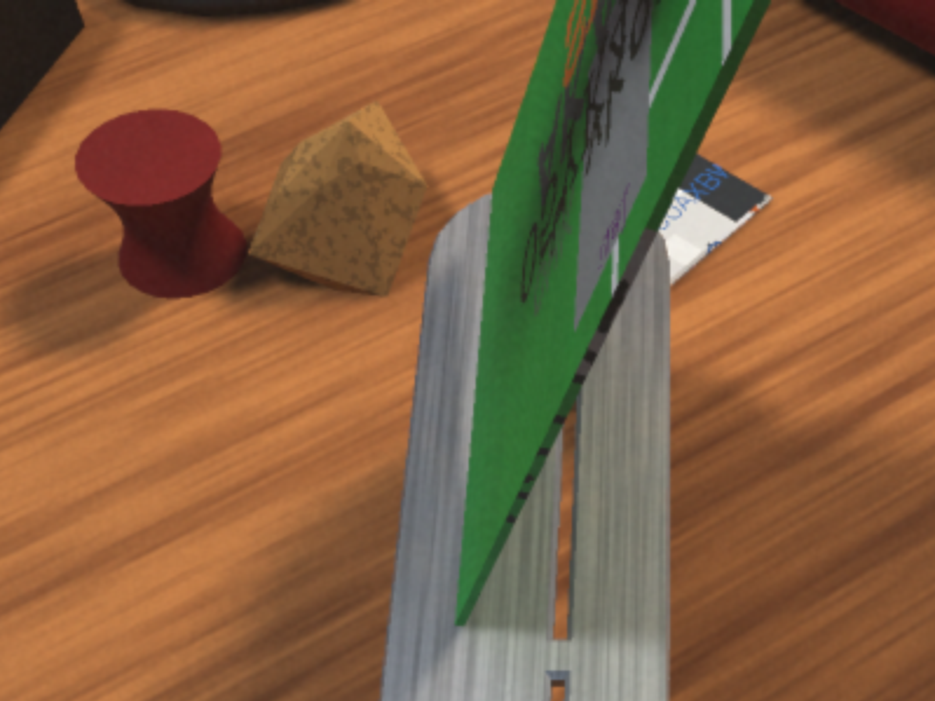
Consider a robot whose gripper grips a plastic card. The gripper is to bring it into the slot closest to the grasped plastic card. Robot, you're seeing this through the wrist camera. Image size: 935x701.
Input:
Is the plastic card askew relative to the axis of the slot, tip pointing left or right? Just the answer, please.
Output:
Left
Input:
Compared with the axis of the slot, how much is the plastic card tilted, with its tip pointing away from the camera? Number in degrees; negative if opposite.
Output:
9
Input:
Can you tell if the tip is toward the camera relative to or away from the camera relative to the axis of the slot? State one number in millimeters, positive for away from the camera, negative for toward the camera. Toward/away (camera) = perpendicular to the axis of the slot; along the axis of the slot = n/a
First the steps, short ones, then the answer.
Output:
Tip at (478, 393), slot at (569, 418)
Gap along the axis ≈ 3.1 mm
Pushed straight in, it lands at (482, 414)
Its miss has a component of 12.7 px away from the camera
Scale that way ≈ 7.31 px/mm
Offset = 12.7 / 7.31 = 1.7 mm
So: 1.7
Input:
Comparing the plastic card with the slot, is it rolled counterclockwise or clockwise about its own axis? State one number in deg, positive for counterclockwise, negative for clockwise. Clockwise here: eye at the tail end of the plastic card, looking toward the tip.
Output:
0
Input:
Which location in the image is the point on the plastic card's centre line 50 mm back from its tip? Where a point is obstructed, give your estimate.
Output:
(623, 26)
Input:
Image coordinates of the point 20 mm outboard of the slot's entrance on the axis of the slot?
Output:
(556, 275)
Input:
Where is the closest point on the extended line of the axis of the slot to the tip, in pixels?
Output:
(567, 398)
